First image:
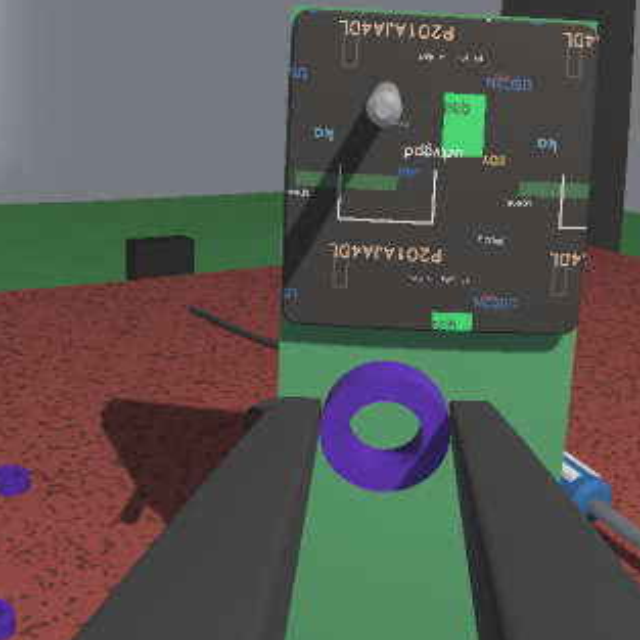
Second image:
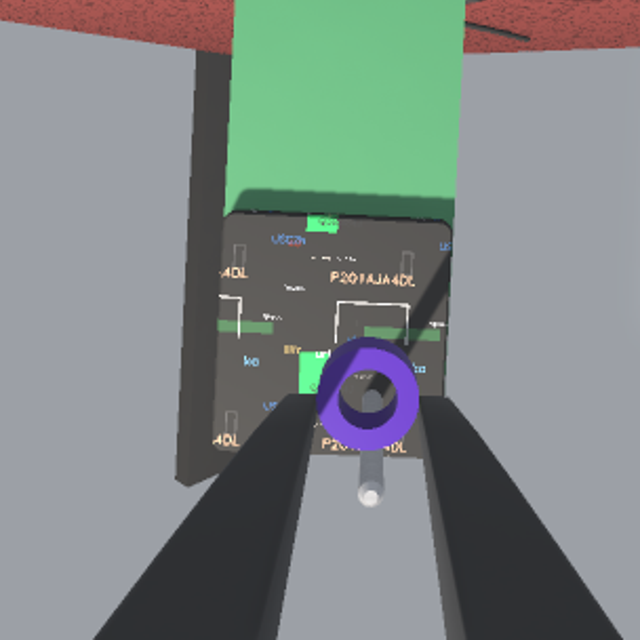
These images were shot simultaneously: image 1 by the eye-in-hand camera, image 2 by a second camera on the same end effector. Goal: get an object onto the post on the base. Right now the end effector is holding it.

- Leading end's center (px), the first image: [385, 417]
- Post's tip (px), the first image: [384, 108]
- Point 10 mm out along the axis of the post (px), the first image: [383, 112]
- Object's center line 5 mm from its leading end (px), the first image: [384, 430]
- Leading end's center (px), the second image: [368, 384]
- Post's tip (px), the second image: [371, 497]
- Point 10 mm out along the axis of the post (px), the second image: [370, 520]
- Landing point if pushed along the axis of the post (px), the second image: [369, 323]
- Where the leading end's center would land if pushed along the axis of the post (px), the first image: [386, 336]
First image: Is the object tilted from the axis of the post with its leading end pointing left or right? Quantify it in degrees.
0.0°
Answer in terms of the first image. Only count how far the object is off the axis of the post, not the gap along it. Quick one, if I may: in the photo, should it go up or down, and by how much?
Up, 44 mm
